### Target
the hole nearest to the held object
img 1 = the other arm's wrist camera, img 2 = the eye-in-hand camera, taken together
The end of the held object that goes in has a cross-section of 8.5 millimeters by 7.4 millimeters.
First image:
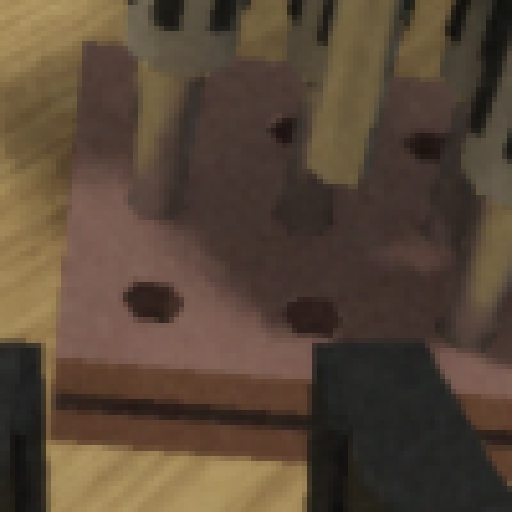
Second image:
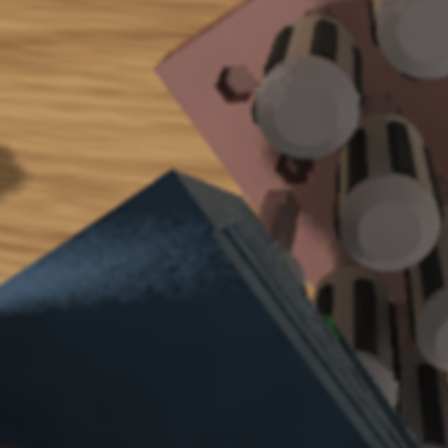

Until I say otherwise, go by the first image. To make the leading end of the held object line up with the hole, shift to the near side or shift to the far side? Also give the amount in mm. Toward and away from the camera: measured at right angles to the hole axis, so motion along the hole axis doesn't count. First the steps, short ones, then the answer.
The first image: leading end at (338, 170), hole at (312, 315)
The second image: leading end at (279, 206), hole at (295, 167)
Let g be the gap along the axis, d the offset away from the first image's camera, and s the offset to the right in the first image
s ≈ -1.2 mm
In the first image it looks 19.2 mm out along the axis: 0.75 g + 0.66 d = 19.2
In the second image it looks -1.7 mm across the axis (right is positive): 0.86 d + 0.52 s = -1.7
Solving: g = 26.7 mm, d = -1.3 mm
So: 1.3 mm to the far side
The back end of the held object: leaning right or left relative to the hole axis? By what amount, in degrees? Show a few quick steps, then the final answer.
Leading end at (338, 170)
20 mm back along its center line: (362, 43)
If it were straight, that would be at (368, 44)
The difference has a component of 6.1 px left
At about 8.09 px/mm, that's 6.1 / 8.09 = 0.8 mm
Its back end leans asin(0.8 / 20) = 2° that way, so its leading end points right
So: 2 degrees left
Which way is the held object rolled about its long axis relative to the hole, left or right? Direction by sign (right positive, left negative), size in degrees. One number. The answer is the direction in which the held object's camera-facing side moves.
0
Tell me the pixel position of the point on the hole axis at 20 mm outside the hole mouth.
(339, 207)
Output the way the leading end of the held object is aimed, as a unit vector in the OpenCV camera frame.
[-0.08, 0.73, 0.68]
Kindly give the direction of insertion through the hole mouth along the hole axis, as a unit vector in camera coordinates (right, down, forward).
[-0.12, 0.73, 0.67]
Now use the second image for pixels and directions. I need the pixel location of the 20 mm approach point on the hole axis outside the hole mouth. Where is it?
(290, 198)
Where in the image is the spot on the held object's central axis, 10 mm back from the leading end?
(274, 224)
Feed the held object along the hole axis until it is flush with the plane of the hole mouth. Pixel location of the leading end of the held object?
(288, 164)
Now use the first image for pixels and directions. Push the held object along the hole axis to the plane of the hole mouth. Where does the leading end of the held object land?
(302, 319)
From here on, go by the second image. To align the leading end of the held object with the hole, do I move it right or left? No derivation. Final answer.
Right
